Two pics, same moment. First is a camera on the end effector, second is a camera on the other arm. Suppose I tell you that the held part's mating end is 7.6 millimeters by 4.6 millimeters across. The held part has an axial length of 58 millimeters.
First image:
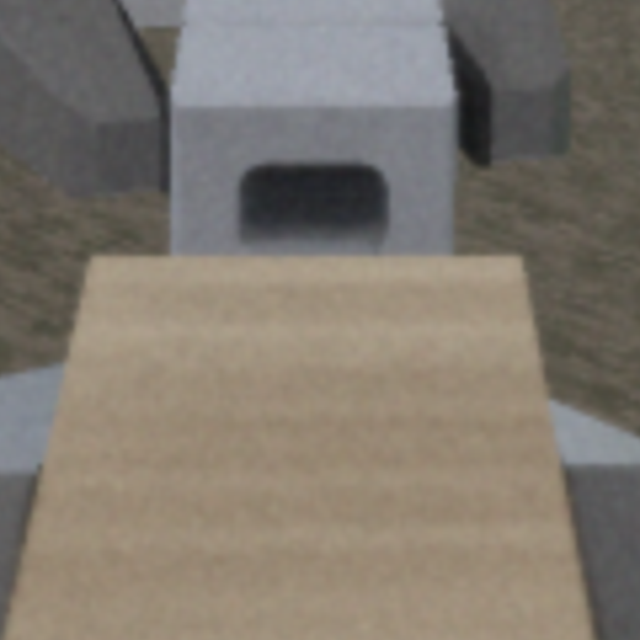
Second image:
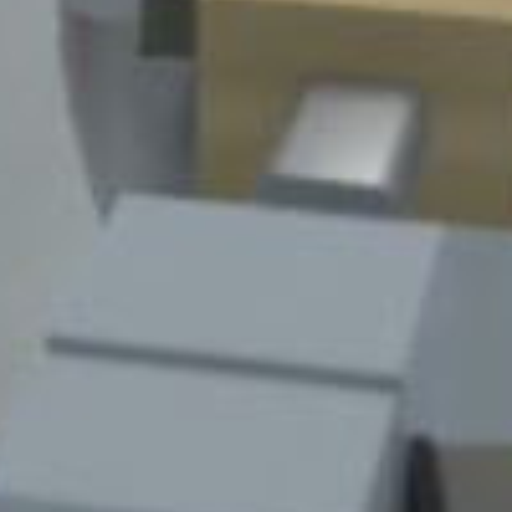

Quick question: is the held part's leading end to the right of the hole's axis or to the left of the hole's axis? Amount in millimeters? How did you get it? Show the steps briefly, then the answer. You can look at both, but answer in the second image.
Tip at (324, 216), hole at (280, 322)
Gap along the axis ≈ 10.7 mm
Pushed straight in, it lands at (286, 320)
Its miss has a component of 4.1 px to the right
Scale that way ≈ 20.68 px/mm
Offset = 4.1 / 20.68 = 0.2 mm
So: 0.2 mm right
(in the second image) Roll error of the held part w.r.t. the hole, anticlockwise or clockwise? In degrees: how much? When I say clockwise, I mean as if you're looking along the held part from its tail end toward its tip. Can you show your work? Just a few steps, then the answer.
Across its tip, its midline runs from (253, 209) to (396, 224)
Matched to the hole, that would run from (253, 209) to (396, 224)
So it's rolled about 0°
So: 0°
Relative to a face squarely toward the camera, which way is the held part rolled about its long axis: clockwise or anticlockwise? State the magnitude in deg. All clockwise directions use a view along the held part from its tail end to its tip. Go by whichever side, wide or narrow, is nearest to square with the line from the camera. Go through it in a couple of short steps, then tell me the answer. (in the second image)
Across its tip, its midline runs from (253, 209) to (396, 224)
Square to the camera, that would run from (257, 189) to (392, 244)
So it's rolled about 18° clockwise
So: 18° clockwise
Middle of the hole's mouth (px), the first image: (313, 209)
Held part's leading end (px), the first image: (308, 282)
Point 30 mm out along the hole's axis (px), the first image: (313, 455)
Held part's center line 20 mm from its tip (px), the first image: (305, 459)
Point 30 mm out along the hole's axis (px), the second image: (376, 67)
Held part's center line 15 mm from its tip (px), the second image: (370, 95)
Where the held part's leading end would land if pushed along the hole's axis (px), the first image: (308, 207)
